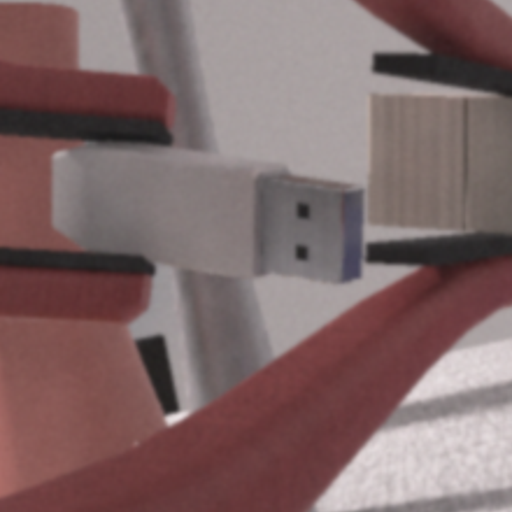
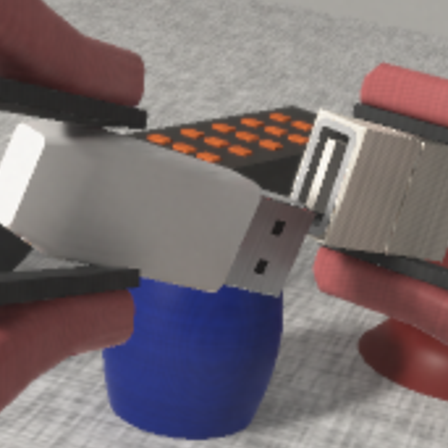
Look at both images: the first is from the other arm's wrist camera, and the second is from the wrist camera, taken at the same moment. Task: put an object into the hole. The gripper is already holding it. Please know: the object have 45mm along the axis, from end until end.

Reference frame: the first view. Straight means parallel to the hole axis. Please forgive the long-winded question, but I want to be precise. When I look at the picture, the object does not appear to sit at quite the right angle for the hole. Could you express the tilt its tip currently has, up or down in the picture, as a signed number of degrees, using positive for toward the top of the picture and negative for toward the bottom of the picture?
-4.7°

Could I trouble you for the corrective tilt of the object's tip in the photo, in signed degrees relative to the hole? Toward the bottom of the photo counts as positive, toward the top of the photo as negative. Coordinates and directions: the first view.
-4.7°

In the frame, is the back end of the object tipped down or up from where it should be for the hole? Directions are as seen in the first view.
up

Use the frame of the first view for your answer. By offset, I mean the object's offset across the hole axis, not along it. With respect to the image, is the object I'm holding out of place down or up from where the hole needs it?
down

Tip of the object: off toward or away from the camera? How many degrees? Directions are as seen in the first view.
Toward, 2.3°
